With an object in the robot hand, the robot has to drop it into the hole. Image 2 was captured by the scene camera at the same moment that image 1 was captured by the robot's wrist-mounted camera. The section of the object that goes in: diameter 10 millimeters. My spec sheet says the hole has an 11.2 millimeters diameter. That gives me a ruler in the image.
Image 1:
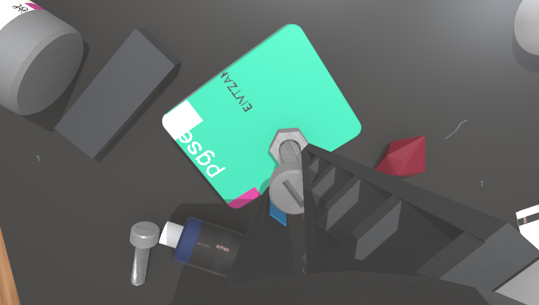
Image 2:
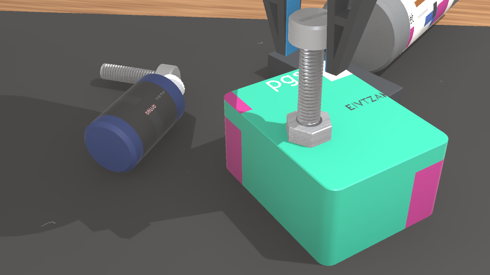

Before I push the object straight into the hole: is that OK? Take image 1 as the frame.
Yes. It's lined up and straight, so guide it straight in.
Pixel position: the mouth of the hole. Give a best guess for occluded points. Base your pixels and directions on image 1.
(289, 149)
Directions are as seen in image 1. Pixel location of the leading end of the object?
(289, 150)
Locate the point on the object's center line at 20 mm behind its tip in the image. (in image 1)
(291, 165)
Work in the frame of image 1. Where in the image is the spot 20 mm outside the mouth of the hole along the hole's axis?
(291, 164)
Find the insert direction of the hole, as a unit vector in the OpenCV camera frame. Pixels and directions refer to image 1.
[0.01, -0.35, 0.94]
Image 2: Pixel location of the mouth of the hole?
(309, 119)
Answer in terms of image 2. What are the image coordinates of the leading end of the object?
(308, 119)
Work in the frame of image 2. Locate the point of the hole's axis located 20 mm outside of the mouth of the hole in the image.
(311, 78)
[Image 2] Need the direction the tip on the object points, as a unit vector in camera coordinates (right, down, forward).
[0.02, 0.81, 0.58]
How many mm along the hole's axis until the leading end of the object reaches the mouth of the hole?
0 mm
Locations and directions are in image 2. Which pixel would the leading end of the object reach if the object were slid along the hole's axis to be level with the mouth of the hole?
(308, 119)
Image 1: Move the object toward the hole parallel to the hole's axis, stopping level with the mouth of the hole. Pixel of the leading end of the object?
(289, 150)
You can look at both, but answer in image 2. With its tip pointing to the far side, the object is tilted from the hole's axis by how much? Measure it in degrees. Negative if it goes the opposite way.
-0.2
